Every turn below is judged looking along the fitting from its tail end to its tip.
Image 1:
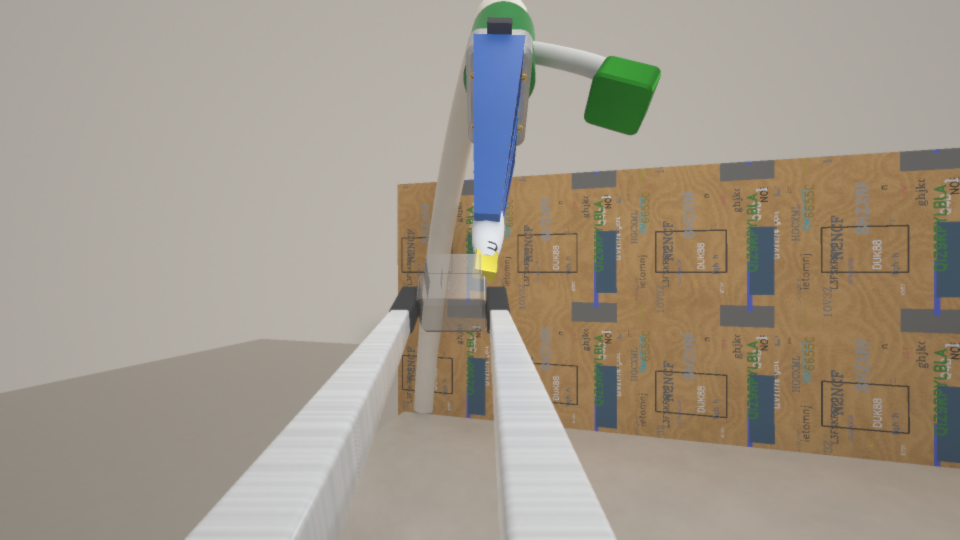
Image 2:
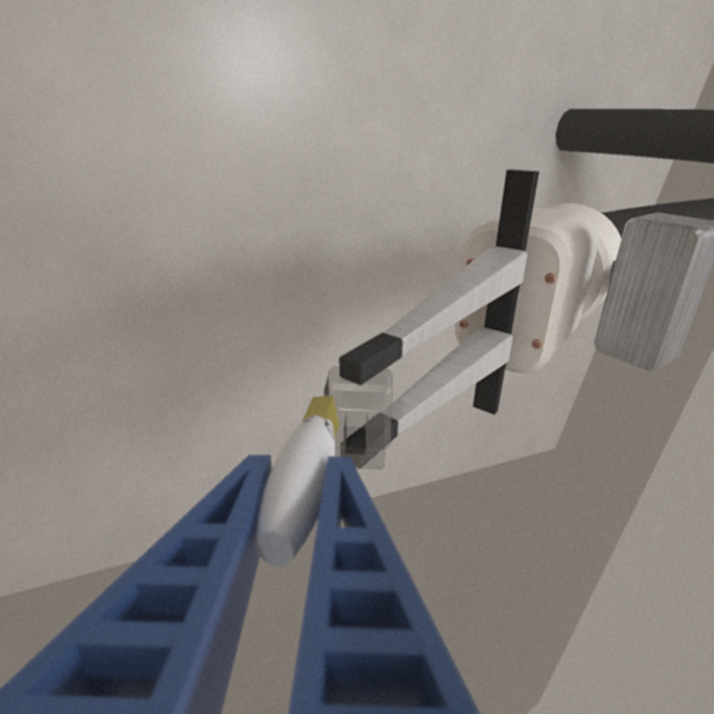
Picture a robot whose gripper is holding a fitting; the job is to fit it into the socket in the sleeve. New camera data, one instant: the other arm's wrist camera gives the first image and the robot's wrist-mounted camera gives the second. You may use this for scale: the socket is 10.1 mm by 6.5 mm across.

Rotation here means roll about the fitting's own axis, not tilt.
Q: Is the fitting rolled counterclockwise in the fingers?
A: Yes
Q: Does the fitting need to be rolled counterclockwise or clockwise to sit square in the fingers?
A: Clockwise
